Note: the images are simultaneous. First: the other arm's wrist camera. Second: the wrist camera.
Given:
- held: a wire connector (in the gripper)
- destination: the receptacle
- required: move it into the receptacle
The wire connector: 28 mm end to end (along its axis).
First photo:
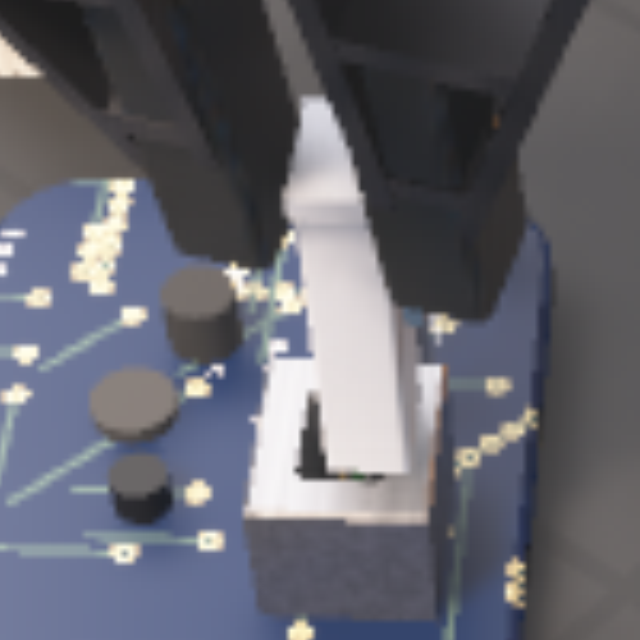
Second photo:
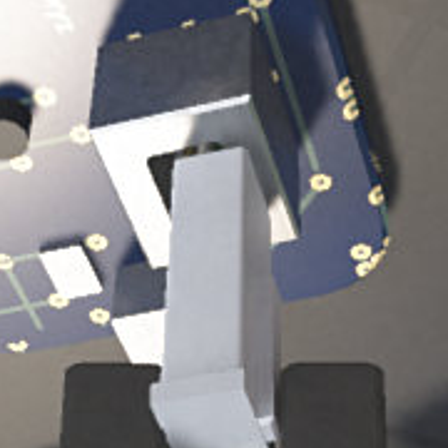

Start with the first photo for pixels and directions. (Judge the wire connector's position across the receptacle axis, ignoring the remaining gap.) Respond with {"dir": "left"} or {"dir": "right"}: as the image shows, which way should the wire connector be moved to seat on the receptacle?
{"dir": "left"}

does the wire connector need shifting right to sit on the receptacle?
no

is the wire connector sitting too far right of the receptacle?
yes

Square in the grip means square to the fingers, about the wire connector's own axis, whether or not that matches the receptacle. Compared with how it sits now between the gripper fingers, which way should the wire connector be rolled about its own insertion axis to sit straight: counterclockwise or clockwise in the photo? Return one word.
clockwise

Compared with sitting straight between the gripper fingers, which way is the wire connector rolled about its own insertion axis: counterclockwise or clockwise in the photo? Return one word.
counterclockwise
